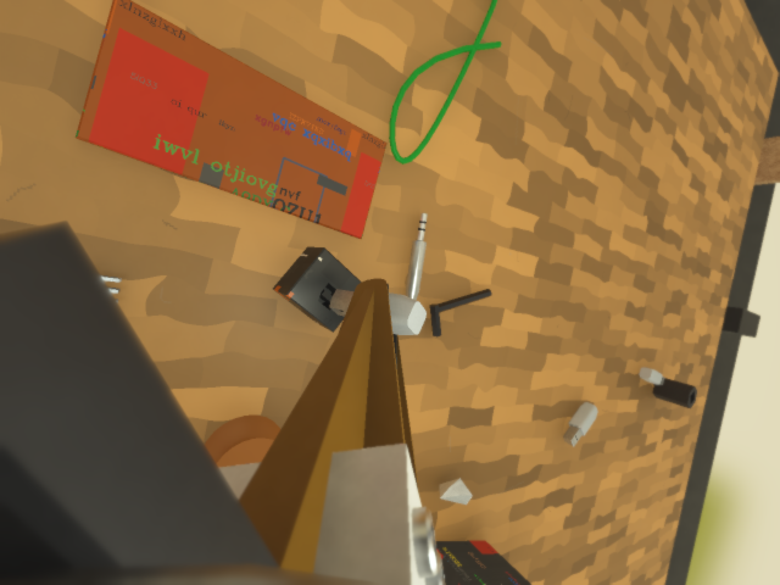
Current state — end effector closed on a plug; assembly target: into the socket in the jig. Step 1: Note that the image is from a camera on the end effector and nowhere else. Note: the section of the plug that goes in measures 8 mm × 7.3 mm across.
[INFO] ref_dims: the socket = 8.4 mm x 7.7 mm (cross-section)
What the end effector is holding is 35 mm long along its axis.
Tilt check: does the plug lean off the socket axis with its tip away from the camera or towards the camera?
Towards
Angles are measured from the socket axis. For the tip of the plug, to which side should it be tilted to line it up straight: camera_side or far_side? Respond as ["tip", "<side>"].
["tip", "far_side"]
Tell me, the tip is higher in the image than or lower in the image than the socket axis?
Lower
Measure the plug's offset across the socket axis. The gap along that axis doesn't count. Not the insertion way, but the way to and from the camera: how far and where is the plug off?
2.2 mm too far from the camera
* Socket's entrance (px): (330, 297)
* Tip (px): (337, 302)
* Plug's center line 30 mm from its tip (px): (403, 315)
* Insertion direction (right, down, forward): [-0.53, -0.13, 0.84]
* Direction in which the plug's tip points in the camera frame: [-0.80, -0.13, 0.58]
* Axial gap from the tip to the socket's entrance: 3.1 mm
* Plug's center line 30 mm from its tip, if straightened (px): (377, 317)
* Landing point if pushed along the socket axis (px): (334, 301)
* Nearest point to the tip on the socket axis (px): (333, 298)
